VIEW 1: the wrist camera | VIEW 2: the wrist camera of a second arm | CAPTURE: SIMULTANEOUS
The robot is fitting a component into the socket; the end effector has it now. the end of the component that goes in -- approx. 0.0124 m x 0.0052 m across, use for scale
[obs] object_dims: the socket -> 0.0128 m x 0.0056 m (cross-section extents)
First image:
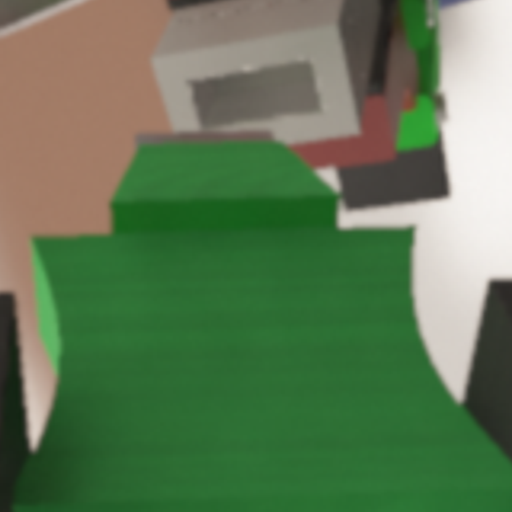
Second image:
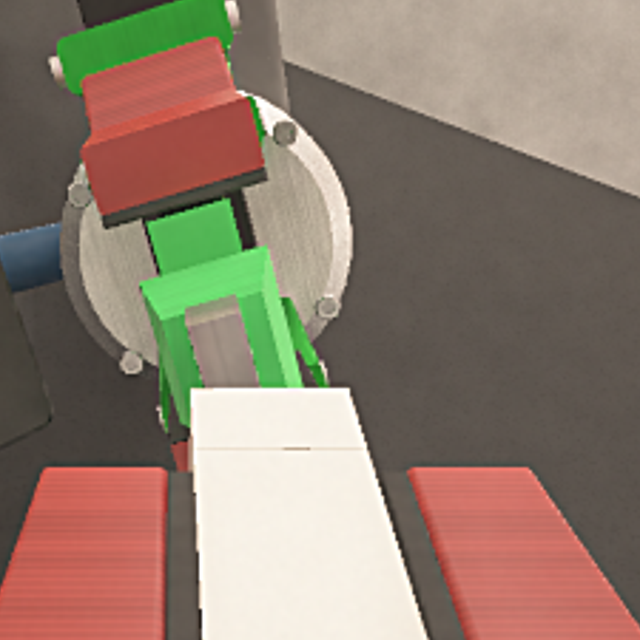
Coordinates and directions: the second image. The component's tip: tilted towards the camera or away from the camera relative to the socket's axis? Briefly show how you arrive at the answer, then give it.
Tip at (230, 379)
30 mm back along its center line: (219, 320)
If it were straight, that would be at (215, 254)
The difference has a component of 61.8 px away from the camera
At about 7.66 px/mm, that's 61.8 / 7.66 = 8.1 mm
Its tail end leans asin(8.1 / 30) = 16° that way, so its tip points towards the camera
Answer: Towards

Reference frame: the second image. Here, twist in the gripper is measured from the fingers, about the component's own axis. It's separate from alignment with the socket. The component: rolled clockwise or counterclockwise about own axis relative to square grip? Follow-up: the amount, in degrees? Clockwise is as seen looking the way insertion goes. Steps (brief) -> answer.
Across its tip, its midline runs from (204, 386) to (255, 372)
Square in the fingers, that would run from (204, 386) to (255, 372)
So it's rolled about 0°
Answer: 0°

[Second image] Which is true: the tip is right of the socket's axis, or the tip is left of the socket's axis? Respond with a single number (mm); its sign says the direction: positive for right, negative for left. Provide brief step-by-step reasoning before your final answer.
Tip at (230, 379), socket at (262, 489)
Gap along the axis ≈ 14.3 mm
Pushed straight in, it lands at (240, 467)
Its miss has a component of 18.7 px left
Scale that way ≈ 12.35 px/mm
Offset = 18.7 / 12.35 = 1.5 mm
Answer: -1.5

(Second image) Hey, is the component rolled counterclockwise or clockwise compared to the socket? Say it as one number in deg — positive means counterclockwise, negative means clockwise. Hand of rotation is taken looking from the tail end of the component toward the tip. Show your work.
Across its tip, its midline runs from (204, 386) to (255, 372)
Matched to the socket, that would run from (203, 379) to (256, 379)
So it's rolled about 16° clockwise
Answer: -16

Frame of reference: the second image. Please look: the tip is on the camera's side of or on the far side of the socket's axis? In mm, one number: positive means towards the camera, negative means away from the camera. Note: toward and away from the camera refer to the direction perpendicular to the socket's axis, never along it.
2.5

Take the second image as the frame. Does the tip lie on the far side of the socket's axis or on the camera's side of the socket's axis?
Camera's side
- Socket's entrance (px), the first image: (255, 96)
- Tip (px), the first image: (202, 155)
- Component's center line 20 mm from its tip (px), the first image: (222, 279)
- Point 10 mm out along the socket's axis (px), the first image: (238, 145)
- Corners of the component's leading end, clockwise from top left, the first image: (138, 133), (268, 129), (265, 177), (139, 181)
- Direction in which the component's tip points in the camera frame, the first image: [-0.04, -0.60, 0.80]
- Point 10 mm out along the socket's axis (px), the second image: (252, 424)
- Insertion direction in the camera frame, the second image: [0.01, 0.58, -0.82]
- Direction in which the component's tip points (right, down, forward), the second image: [-0.01, 0.33, -0.94]
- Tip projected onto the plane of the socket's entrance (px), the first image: (229, 83)

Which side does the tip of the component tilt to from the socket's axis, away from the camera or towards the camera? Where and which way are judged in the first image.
Away

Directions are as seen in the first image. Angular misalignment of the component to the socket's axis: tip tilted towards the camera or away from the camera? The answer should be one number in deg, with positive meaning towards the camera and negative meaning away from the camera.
-7
